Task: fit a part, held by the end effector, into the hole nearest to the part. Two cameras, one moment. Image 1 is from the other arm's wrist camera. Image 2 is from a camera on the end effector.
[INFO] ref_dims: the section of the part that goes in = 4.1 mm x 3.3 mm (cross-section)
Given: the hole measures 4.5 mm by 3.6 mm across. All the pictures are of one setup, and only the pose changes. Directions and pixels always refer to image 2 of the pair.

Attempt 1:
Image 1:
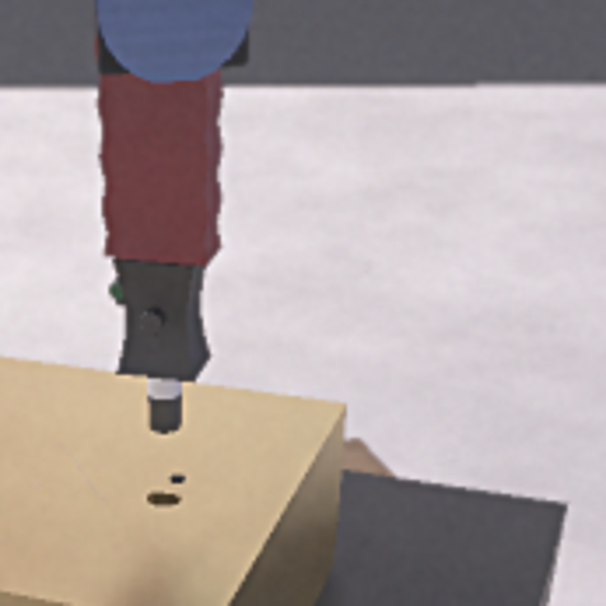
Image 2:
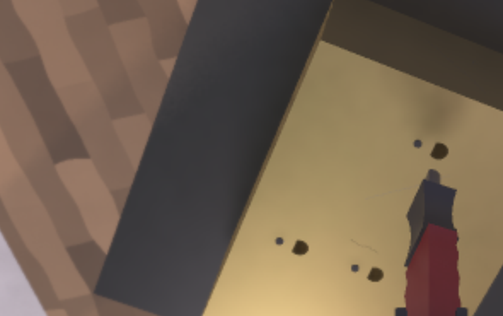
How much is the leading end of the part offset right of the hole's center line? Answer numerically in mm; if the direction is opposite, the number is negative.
-1.3
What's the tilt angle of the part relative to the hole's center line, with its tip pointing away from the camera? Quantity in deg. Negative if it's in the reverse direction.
-1

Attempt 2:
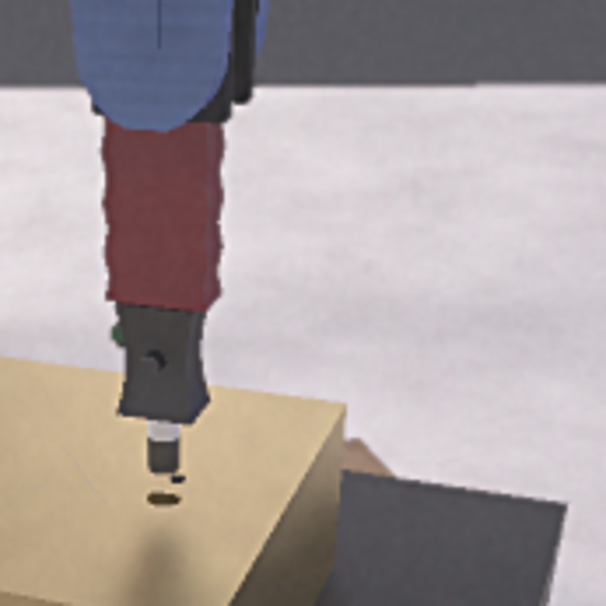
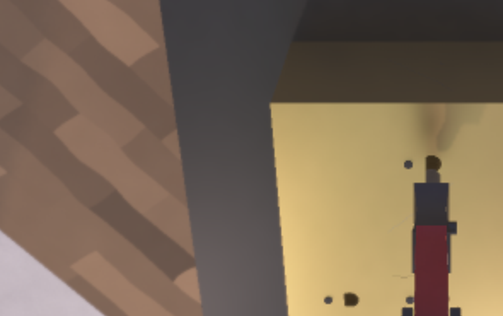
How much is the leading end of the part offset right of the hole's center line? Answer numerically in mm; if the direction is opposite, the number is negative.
0.0
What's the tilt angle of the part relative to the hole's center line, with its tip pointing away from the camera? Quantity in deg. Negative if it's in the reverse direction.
0

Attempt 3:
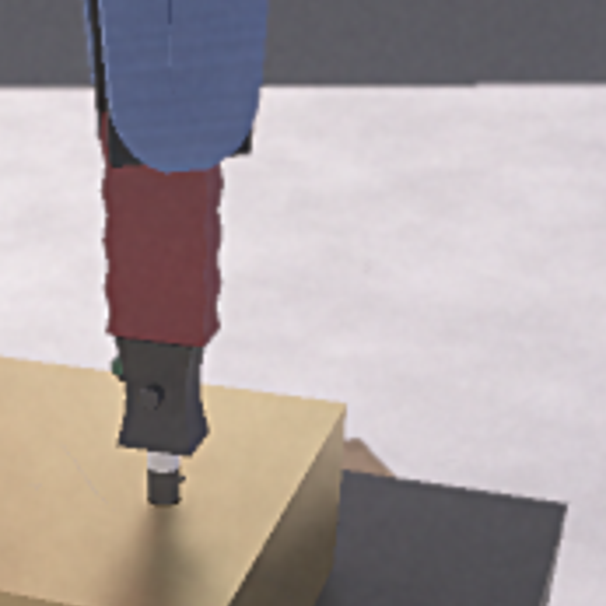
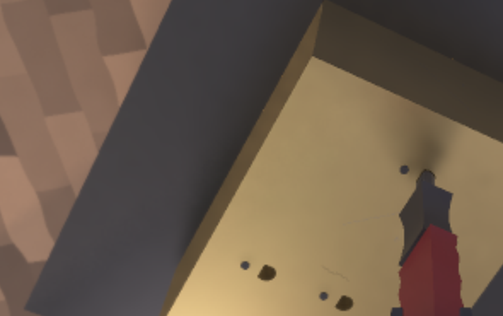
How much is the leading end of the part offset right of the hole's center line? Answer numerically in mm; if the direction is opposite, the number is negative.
0.0
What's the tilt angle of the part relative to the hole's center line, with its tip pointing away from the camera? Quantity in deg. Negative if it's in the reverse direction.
0

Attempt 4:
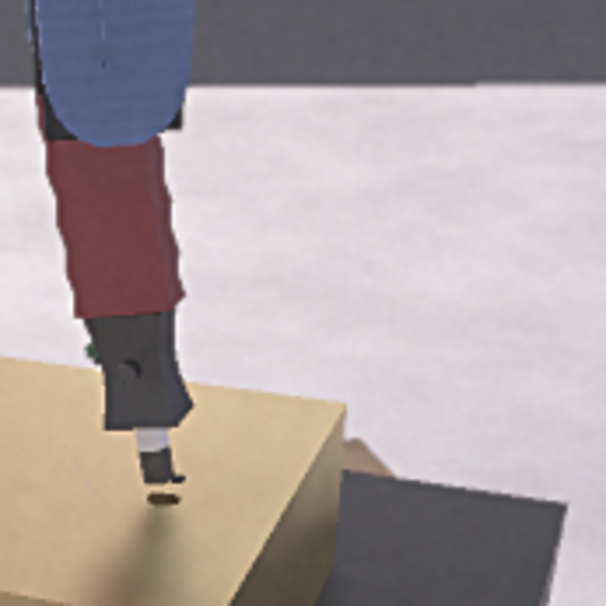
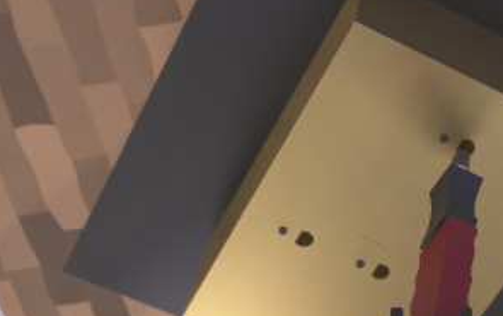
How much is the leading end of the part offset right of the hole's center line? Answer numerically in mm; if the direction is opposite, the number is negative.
-1.0
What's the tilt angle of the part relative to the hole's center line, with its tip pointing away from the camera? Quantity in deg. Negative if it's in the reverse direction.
-7

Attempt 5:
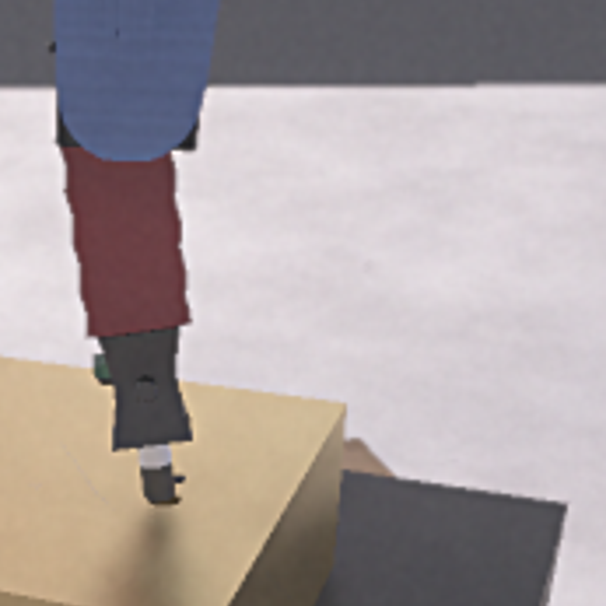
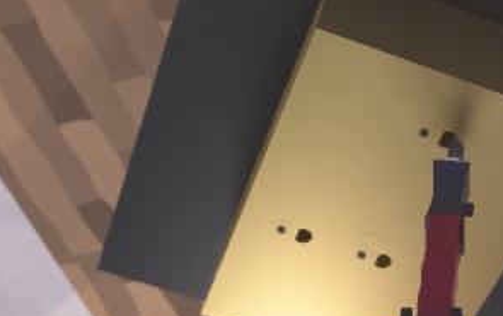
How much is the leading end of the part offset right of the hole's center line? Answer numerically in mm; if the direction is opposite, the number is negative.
1.8
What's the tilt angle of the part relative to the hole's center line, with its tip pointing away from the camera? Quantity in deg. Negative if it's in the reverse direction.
-6
